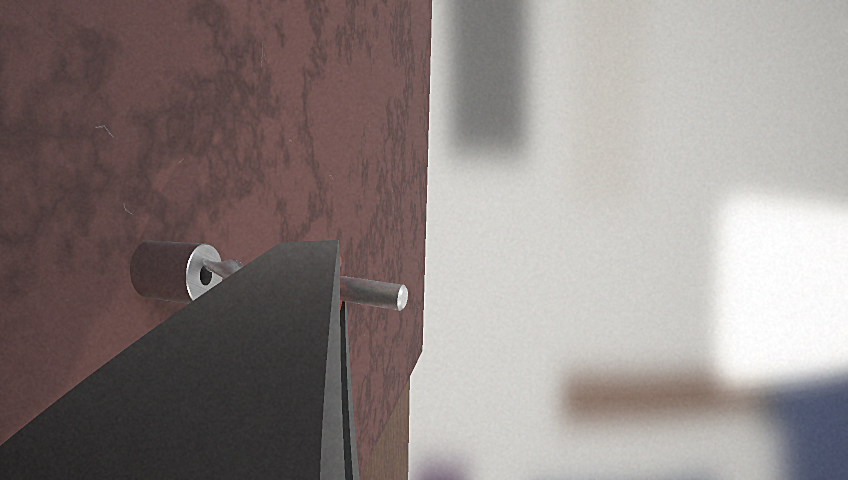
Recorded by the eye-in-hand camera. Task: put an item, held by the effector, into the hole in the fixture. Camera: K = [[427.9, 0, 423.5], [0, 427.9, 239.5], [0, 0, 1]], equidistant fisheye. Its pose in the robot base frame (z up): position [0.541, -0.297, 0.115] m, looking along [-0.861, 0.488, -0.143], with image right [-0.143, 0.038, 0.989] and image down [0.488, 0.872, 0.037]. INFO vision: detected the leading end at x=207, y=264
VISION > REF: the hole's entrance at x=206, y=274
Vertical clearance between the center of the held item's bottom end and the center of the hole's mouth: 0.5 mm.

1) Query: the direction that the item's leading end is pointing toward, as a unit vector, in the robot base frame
[-0.15, 0.01, -0.99]
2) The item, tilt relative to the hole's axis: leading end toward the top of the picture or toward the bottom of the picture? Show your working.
Leading end at x=207, y=264
50 mm back along its center line: x=340, y=288
If it were straight, that would be at x=350, y=275
The difference has a component of 13.6 px toward the bottom of the picture
At about 3.61 px/mm, that's 13.6 / 3.61 = 3.8 mm
Its rear end leans asin(3.8 / 50) = 4° that way, so its leading end points toward the top of the picture
Answer: up
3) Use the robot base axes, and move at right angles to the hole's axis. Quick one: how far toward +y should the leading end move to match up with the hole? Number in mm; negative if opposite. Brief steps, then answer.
Move toward the bottom of the picture ≈ 3.3 mm, along [0.58, 0.81, 0.00]
Move away from the viewer ≈ 0.1 mm, along [-0.81, 0.58, 0.00]
y: 3.3 × 0.81 + 0.1 × 0.58 = 2.7 mm
Answer: +2.7
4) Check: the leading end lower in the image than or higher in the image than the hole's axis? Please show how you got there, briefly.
Leading end at x=207, y=264, hole at x=206, y=274
Gap along the axis ≈ 0.5 mm
Pushed straight in, it lands at x=206, y=264
Its miss has a component of 10.2 px toward the top of the picture
Scale that way ≈ 3.06 px/mm
Offset = 10.2 / 3.06 = 3.3 mm
Answer: higher
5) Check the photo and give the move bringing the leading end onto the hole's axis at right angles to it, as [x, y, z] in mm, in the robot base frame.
[1.9, 2.7, 0.0]
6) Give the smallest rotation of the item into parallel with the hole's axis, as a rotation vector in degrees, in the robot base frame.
[-1, -9, 0]
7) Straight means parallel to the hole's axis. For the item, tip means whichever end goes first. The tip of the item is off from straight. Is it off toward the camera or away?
away
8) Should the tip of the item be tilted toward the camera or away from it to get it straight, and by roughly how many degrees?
Toward the camera, 7°
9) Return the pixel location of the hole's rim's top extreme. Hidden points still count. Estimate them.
x=206, y=264
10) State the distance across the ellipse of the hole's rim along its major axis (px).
21
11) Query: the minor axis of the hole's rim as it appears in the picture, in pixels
12
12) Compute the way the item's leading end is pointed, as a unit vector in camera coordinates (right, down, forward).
[-0.96, -0.10, 0.28]
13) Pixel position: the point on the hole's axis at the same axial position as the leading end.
x=207, y=275
